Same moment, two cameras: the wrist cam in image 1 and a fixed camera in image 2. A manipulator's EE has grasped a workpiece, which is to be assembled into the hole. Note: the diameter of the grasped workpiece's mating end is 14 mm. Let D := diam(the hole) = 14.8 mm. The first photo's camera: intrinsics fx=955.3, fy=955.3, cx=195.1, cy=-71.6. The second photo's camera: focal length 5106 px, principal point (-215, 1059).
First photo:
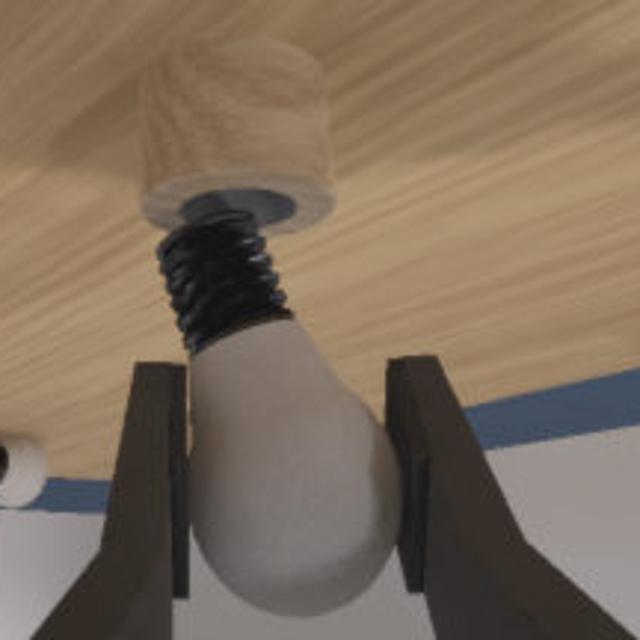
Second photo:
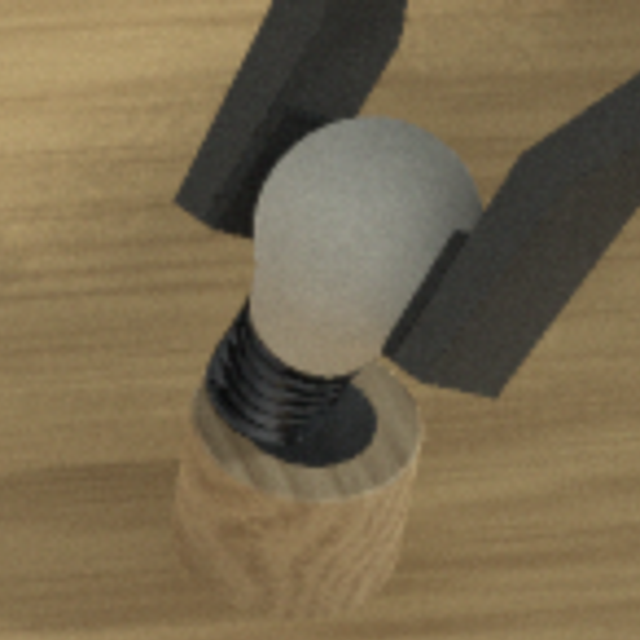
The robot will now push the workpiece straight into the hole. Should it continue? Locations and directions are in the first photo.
No. Tilt the workpiece's tail end 17° left, pivoting on its leading end. Shift the workpiece 4.1 mm right and 2.6 mm toward the camera. Then slide it straight in.
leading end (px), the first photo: (205, 234)
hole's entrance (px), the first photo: (238, 210)
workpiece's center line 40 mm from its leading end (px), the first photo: (334, 607)
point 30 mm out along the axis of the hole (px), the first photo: (251, 489)
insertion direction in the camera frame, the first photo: [-0.02, -0.81, 0.59]
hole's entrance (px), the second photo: (307, 416)
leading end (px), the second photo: (263, 393)
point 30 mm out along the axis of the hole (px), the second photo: (348, 199)
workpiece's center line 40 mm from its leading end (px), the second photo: (412, 169)
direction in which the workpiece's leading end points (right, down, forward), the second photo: [-0.28, 0.43, 0.86]
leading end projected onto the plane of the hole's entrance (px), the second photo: (261, 407)
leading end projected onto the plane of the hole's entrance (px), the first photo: (205, 218)
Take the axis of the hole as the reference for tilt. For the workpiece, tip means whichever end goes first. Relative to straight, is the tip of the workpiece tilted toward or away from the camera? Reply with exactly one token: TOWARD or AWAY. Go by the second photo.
AWAY
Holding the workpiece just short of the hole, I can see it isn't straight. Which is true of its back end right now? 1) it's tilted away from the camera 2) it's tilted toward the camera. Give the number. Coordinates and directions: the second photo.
2
